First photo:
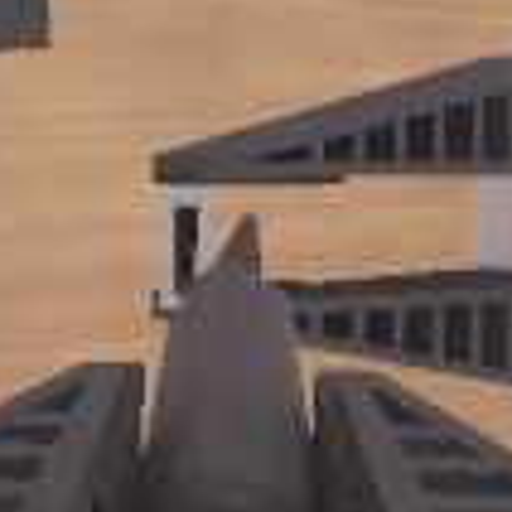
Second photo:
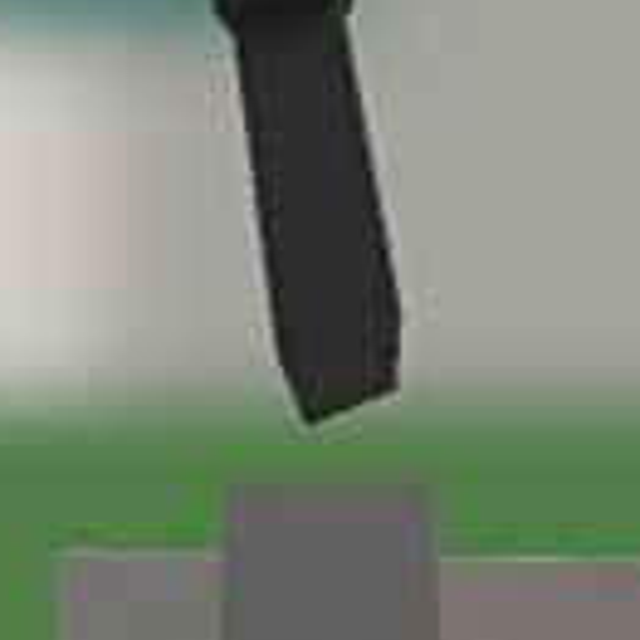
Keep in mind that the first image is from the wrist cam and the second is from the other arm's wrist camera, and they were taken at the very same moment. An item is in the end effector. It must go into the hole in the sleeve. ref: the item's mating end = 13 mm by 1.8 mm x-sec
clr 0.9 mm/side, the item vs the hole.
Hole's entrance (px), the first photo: [185, 250]
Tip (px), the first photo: [231, 241]
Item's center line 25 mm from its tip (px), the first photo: [230, 276]
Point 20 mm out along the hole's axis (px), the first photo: [182, 260]
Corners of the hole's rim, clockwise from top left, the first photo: [174, 204], [197, 204], [196, 296], [173, 296]
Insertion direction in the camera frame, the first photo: [-0.02, 0.00, 1.00]
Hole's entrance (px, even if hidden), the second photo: [329, 501]
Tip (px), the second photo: [350, 406]
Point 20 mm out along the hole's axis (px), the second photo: [328, 324]
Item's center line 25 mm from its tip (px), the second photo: [315, 196]
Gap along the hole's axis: 0.6 cm
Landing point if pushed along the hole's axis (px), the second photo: [350, 465]
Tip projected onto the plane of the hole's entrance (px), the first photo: [230, 238]

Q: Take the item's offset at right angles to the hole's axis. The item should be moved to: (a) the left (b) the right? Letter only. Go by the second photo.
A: a

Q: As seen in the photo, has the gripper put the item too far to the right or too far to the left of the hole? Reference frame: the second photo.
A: It has put it too far to the right.

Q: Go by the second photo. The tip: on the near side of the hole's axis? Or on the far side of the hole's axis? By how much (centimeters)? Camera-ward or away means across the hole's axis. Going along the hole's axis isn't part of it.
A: 0.7 cm to the near side

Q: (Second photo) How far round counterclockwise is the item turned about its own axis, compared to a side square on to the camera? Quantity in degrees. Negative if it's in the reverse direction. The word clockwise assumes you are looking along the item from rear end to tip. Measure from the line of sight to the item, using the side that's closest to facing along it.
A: -24.5

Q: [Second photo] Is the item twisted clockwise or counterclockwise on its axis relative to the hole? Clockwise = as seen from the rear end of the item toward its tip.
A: Clockwise

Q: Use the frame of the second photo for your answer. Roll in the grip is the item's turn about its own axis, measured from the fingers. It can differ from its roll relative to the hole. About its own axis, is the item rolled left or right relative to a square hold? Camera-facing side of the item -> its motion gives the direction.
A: Left

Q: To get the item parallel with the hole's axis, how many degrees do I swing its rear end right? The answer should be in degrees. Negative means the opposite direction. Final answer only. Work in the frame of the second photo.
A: 7.4

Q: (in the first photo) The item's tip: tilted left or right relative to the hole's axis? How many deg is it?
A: 1.0° right
